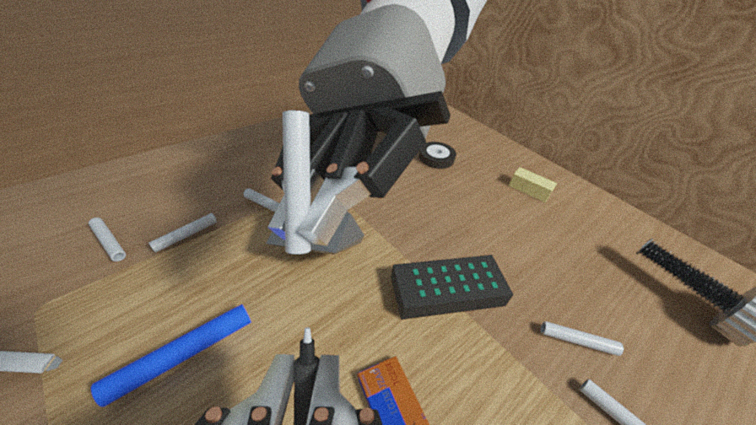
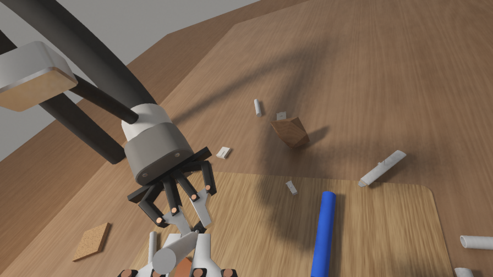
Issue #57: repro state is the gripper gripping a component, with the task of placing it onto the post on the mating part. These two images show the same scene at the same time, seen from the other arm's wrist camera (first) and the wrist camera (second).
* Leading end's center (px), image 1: [298, 251]
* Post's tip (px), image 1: [307, 328]
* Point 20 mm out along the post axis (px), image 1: [307, 280]
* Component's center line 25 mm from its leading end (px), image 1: [297, 189]
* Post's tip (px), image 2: [196, 233]
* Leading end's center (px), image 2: [192, 239]
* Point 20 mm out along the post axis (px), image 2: [191, 238]
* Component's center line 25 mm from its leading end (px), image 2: [182, 247]
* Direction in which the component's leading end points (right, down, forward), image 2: [-0.03, 0.30, 0.95]
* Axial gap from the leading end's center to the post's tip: 32.0 mm
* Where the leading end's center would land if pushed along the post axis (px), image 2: [200, 230]
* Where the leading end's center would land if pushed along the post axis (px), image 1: [298, 328]

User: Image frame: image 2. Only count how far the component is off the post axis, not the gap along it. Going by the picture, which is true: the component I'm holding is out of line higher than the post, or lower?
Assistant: higher

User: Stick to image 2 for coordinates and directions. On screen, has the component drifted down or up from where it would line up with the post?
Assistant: Up

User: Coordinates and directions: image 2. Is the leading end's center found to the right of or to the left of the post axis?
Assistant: Right

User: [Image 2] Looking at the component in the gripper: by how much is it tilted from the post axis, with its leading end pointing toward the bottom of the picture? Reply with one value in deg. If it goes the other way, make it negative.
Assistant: 3

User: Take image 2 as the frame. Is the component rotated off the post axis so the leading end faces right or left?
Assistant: Right

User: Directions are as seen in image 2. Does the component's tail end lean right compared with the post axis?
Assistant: No
